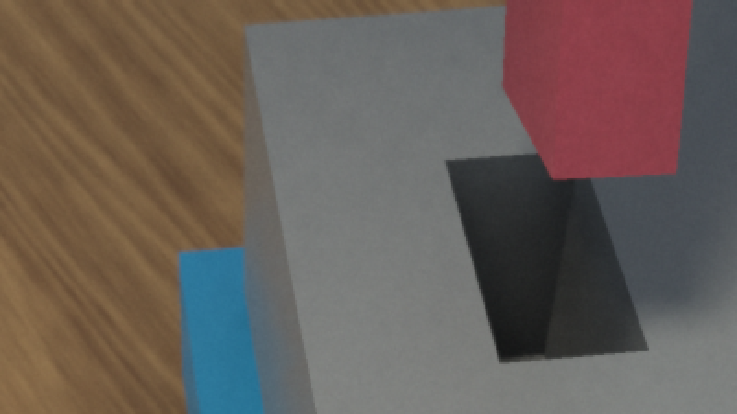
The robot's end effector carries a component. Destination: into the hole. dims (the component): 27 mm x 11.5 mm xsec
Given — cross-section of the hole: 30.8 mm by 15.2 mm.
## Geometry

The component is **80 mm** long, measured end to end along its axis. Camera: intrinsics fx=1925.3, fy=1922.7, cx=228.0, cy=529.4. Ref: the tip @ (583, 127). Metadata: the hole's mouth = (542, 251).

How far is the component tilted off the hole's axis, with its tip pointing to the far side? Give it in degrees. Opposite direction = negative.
-20.0
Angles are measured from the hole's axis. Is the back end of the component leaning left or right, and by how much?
Left, 5.9°
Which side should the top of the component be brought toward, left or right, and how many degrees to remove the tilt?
Right, 5.9°
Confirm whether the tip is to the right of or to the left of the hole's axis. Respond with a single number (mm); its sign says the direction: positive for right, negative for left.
2.0
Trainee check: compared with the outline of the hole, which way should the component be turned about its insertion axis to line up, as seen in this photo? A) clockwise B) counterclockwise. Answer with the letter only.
B
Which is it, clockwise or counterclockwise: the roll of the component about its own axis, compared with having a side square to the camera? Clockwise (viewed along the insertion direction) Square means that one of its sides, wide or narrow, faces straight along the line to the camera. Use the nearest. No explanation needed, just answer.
Counterclockwise
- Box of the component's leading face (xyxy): [502, 82, 676, 179]
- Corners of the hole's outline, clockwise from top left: (444, 160), (580, 149), (649, 350), (499, 363)
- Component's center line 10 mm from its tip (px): (590, 26)
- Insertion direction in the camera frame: [0.01, 0.62, 0.79]
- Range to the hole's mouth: 20.7 cm
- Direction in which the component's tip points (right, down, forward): [0.03, 0.86, 0.51]
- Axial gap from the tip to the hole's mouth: 17.0 mm
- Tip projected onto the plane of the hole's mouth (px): (561, 254)
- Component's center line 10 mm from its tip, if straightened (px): (598, 44)
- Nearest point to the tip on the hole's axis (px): (563, 124)
